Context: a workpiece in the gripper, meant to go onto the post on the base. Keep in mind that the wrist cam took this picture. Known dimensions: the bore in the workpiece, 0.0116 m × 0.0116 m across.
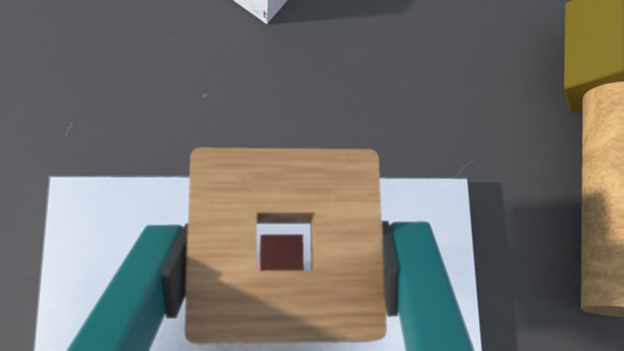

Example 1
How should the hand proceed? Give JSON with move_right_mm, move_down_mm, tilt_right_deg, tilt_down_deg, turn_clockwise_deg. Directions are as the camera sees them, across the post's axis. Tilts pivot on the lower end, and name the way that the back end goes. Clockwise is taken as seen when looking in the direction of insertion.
{"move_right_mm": -0.1, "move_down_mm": -0.1, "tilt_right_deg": 0, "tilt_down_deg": 0, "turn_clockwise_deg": 0}
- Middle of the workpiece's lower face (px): (283, 250)
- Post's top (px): (282, 255)
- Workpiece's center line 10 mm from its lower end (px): (285, 242)
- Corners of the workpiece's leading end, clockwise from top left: (195, 163), (369, 164), (376, 342), (189, 345)
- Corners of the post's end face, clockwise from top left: (260, 234), (303, 234), (303, 277), (260, 277)
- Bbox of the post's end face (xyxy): [260, 234, 303, 277]
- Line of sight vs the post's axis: 9.2°
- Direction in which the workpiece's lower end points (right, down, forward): [-0.08, 0.27, 0.96]
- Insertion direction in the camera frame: [-0.08, 0.27, 0.96]
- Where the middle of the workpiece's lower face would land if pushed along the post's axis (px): (282, 256)
